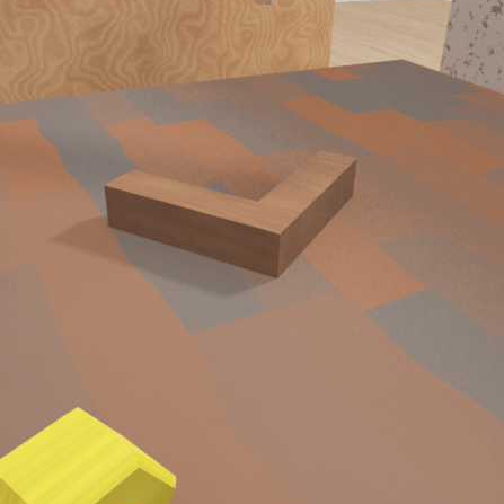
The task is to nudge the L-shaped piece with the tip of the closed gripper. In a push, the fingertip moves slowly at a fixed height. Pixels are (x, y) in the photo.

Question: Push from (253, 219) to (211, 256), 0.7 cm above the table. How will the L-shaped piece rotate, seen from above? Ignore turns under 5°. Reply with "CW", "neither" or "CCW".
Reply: neither
